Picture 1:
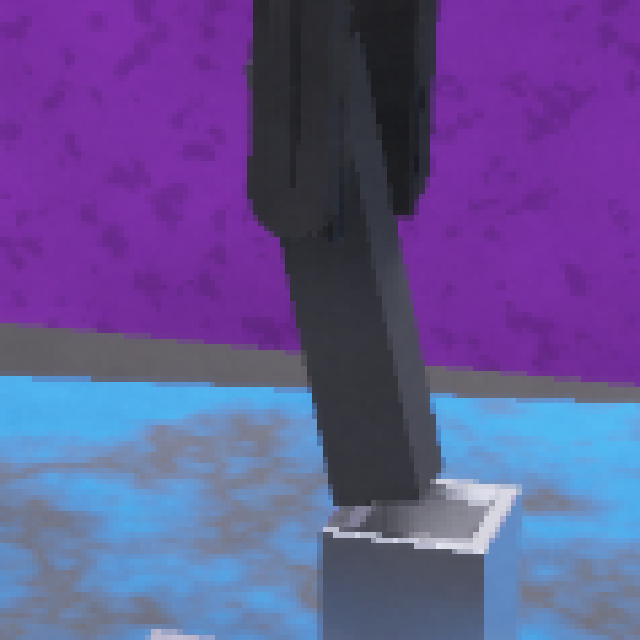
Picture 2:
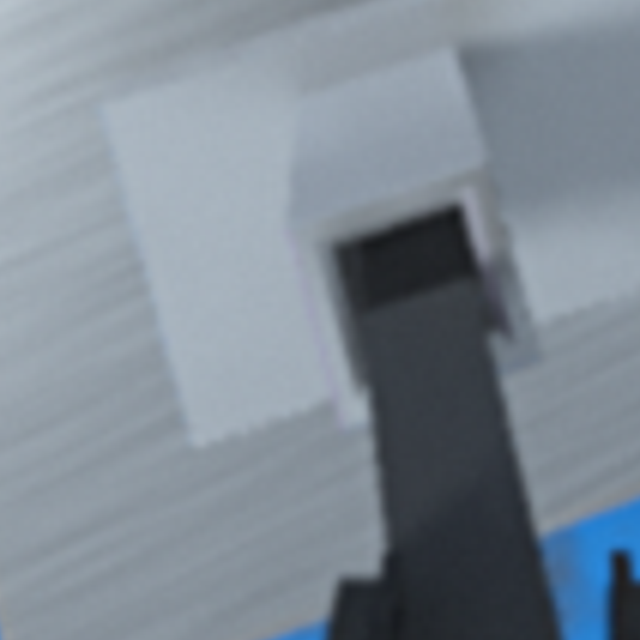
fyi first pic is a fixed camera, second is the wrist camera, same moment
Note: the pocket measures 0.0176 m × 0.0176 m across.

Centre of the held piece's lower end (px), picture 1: (389, 486)
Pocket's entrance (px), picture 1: (422, 508)
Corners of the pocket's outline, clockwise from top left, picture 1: (383, 481), (487, 494), (463, 536), (356, 522)
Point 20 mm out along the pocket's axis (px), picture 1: (423, 396)
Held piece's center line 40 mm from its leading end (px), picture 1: (344, 259)
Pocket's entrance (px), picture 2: (416, 294)
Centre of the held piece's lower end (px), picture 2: (429, 347)
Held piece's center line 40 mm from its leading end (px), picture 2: (474, 585)
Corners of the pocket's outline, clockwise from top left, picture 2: (331, 251), (463, 205), (500, 337), (368, 385)
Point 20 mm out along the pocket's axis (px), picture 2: (425, 363)
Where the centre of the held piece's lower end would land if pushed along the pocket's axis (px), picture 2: (428, 336)
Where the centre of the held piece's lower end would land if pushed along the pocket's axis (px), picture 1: (389, 504)
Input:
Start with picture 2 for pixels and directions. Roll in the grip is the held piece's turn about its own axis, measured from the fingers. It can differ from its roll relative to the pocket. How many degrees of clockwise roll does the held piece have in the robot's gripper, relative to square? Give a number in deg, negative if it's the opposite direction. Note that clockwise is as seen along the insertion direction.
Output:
-14
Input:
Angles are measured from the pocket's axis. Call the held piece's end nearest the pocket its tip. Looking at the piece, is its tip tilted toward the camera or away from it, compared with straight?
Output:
toward
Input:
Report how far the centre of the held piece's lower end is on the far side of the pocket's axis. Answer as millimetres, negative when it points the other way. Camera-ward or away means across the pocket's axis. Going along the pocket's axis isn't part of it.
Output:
5.5
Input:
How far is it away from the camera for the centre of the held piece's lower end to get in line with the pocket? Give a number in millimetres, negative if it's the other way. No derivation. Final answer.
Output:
-5.5
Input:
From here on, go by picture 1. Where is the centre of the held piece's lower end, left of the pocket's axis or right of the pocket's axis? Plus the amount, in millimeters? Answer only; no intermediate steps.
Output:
Left, 5.4 mm
